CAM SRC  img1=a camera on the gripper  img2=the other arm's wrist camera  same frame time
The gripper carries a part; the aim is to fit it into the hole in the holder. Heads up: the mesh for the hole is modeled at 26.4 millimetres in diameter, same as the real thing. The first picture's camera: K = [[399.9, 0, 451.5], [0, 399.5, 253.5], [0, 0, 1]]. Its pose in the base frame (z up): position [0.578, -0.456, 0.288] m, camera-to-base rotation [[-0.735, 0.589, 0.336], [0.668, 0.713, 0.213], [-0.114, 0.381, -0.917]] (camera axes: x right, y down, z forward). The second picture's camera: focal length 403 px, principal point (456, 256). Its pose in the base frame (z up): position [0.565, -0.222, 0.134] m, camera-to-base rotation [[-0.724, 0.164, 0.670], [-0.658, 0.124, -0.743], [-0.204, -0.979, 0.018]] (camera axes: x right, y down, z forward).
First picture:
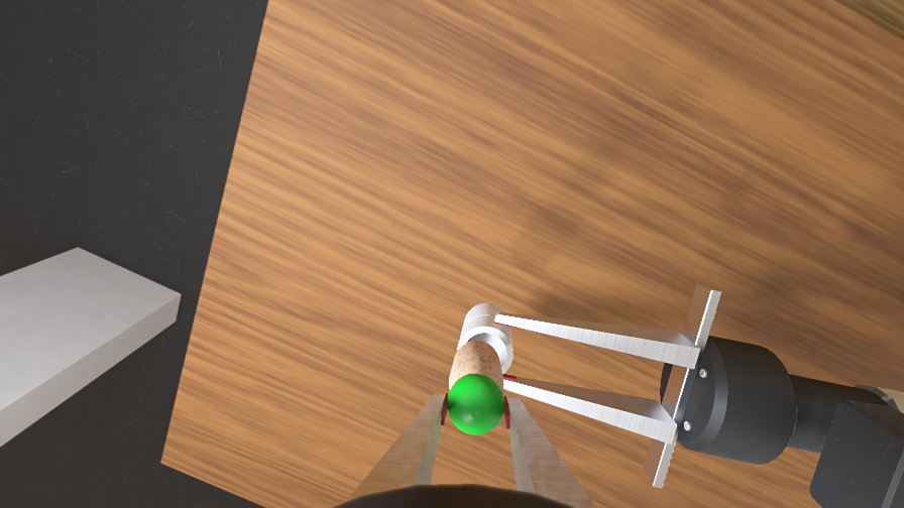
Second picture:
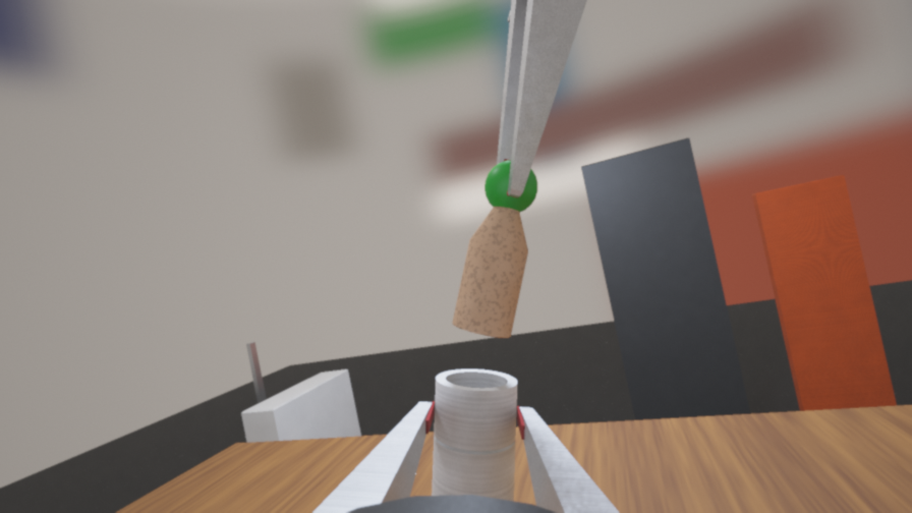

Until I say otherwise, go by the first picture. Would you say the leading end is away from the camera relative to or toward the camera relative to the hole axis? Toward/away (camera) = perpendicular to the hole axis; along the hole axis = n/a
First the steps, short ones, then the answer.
The first picture: leading end at (476, 363), hole at (485, 353)
The second picture: leading end at (481, 330), hole at (476, 379)
Let g be the gap along the axis, d the offset away from the first picture's camera, and s the offset to the right in the first picture
s ≈ -4.1 mm
In the first picture it looks 5.9 mm out along the axis: 0.38 g + 0.92 d + 0.02 s = 5.9
In the second picture it looks 20.4 mm out along the axis: 0.97 g - 0.02 d - 0.25 s = 20.4
Solving: g = 19.9 mm, d = -1.7 mm
So: Toward

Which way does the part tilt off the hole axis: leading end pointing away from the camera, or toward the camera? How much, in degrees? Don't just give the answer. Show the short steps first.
If it were straight, the part would be seen about 24° from end-on
It's seen about 14° from end-on
Its back end leans 24 - 14 = 10° toward the camera, so its leading end points away from the camera
So: Away, 10°

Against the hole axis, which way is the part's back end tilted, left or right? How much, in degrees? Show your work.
Leading end at (476, 363)
50 mm back along its center line: (476, 392)
If it were straight, that would be at (471, 410)
The difference has a component of 3.1 px right
At about 2.29 px/mm, that's 3.1 / 2.29 = 1.4 mm
Its back end leans asin(1.4 / 50) = 2° that way, so its leading end points left
So: Right, 2°
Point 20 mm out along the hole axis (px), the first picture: (483, 367)
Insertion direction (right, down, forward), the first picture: [0.11, -0.15, 0.98]
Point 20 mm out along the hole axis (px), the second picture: (477, 331)
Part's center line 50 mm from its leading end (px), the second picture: (504, 217)
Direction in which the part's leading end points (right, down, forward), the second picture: [-0.21, 0.98, -0.02]
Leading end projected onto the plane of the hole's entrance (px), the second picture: (479, 376)
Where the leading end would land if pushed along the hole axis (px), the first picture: (478, 349)

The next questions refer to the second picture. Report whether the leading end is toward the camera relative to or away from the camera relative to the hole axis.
Away

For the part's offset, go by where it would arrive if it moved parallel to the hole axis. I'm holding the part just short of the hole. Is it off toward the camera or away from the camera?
It's off away from the camera.

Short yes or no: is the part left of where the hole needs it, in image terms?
No

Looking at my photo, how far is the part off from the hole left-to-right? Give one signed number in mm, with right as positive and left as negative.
+1.4 mm
